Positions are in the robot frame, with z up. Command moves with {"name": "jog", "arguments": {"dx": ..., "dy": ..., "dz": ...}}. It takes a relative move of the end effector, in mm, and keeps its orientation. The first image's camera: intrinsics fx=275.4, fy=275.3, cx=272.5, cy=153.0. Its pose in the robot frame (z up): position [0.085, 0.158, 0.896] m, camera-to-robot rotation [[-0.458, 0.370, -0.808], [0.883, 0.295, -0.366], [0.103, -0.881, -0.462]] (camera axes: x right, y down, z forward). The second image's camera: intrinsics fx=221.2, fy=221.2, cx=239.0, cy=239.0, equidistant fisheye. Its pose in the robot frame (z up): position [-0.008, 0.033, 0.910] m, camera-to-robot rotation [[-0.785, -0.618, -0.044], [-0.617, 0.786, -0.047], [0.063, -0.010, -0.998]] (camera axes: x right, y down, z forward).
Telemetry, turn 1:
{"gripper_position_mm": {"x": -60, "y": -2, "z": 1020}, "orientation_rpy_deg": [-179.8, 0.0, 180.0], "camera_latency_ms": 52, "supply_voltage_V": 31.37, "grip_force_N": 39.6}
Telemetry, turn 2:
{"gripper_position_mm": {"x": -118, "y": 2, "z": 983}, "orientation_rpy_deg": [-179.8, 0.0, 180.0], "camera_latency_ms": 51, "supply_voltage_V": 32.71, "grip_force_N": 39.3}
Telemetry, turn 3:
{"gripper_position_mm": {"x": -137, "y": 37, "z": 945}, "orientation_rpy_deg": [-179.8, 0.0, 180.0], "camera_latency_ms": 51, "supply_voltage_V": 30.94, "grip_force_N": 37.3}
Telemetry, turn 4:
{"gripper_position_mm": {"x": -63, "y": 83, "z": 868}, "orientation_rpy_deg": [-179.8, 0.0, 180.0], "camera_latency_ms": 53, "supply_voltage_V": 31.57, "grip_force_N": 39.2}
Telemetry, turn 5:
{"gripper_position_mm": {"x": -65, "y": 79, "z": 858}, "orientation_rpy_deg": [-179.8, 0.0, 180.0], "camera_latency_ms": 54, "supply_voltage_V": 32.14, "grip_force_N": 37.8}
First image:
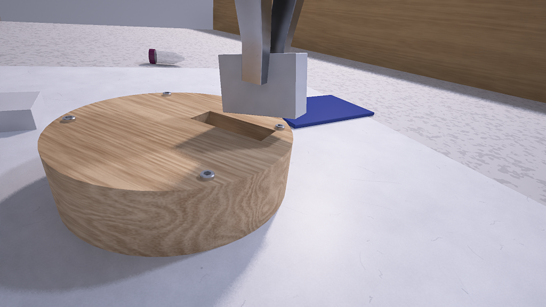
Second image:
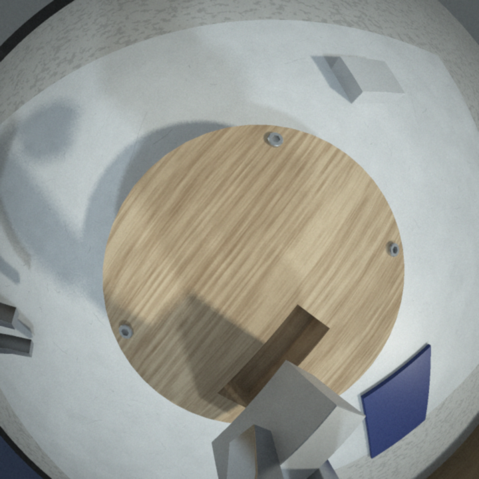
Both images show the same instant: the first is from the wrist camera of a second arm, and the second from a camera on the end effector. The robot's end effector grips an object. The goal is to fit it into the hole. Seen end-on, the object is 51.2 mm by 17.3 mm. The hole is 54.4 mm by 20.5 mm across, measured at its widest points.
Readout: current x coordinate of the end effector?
-65

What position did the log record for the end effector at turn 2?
{"x": -118, "y": 2, "z": 983}
